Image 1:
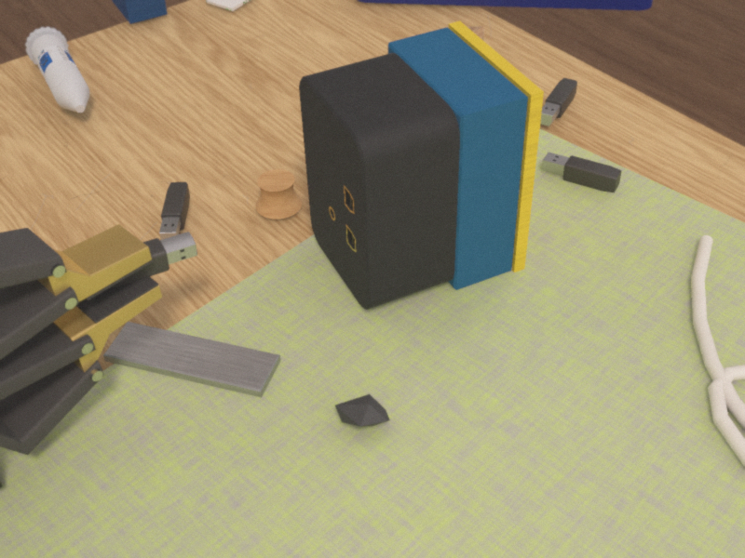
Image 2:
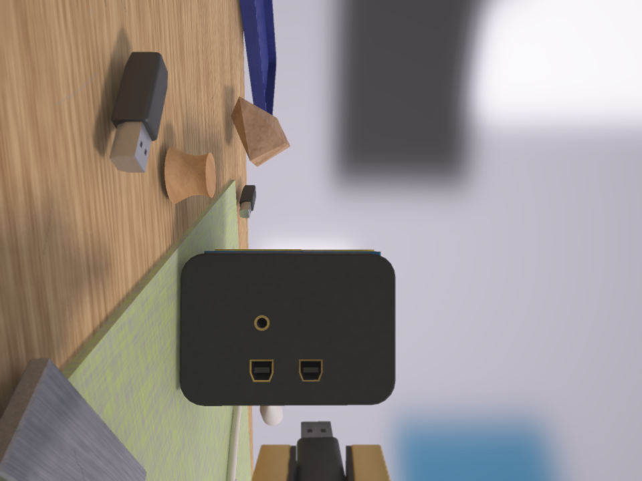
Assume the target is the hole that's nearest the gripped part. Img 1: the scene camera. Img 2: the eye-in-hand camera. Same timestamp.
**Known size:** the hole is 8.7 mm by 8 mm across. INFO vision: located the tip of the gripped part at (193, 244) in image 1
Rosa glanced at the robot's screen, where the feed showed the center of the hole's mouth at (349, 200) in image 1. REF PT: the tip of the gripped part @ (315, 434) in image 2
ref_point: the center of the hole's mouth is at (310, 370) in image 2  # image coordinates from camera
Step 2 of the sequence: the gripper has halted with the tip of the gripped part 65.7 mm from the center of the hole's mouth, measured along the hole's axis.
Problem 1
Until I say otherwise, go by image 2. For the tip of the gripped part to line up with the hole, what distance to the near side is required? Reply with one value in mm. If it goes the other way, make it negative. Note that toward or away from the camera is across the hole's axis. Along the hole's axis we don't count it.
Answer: -1.3
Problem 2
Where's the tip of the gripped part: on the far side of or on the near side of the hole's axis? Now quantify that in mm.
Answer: near side, 1.3 mm
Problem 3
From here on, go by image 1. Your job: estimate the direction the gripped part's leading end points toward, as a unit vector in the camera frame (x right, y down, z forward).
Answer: [0.88, -0.31, 0.35]
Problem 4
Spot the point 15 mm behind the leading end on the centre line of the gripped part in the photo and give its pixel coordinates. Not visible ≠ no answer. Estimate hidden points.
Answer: (156, 256)
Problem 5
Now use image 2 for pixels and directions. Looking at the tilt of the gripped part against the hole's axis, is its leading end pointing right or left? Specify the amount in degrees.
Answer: left, 2°
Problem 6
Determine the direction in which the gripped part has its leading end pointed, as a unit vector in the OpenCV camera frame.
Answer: [-0.05, -0.02, 1.00]
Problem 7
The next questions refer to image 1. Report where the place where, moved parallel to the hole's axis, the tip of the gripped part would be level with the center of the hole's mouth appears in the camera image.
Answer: (347, 196)
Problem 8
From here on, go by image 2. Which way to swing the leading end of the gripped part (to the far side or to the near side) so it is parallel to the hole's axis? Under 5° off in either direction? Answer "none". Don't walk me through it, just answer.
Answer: none
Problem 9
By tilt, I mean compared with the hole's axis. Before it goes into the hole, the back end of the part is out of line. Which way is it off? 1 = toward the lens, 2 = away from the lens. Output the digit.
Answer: 2
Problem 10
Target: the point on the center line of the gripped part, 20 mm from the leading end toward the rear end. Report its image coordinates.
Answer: (319, 476)
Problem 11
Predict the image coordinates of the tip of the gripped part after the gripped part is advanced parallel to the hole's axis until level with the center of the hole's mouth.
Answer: (313, 367)
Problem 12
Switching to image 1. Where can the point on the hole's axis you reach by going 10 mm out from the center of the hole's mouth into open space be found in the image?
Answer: (326, 207)
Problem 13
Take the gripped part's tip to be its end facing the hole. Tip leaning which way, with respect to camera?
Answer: Away from the camera.
